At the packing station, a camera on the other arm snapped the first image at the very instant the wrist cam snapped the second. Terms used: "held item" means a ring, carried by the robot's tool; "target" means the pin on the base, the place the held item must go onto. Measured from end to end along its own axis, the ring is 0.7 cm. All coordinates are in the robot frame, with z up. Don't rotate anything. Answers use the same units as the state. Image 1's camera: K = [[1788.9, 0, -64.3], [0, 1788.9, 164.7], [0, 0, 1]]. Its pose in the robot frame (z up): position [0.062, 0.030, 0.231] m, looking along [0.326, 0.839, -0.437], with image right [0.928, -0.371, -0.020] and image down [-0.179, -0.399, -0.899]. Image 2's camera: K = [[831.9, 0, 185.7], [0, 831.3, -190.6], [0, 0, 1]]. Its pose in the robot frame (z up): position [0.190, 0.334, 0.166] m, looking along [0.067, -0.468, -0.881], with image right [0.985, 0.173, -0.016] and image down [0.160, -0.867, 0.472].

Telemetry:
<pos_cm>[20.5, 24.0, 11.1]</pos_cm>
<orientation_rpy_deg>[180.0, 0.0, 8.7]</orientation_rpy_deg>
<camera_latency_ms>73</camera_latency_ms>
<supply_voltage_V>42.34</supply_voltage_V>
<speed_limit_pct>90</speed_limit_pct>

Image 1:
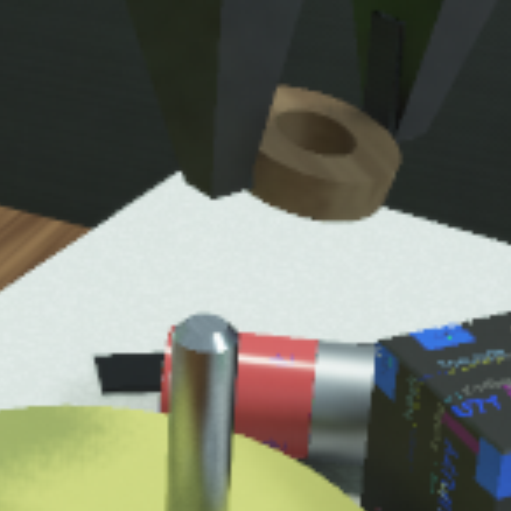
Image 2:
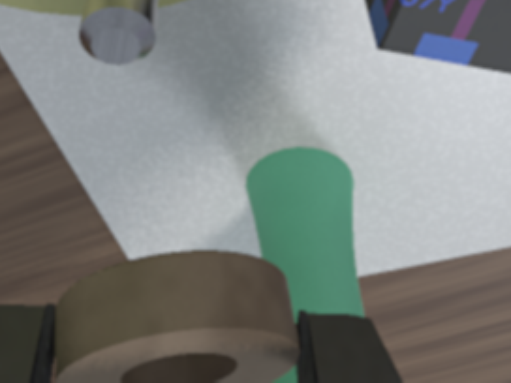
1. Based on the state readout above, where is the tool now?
[20.5, 24.0, 11.1]
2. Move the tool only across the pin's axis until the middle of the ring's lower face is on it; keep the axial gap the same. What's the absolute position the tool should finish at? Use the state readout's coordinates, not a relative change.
[19.5, 24.8, 11.1]
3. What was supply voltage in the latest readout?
42.34 V
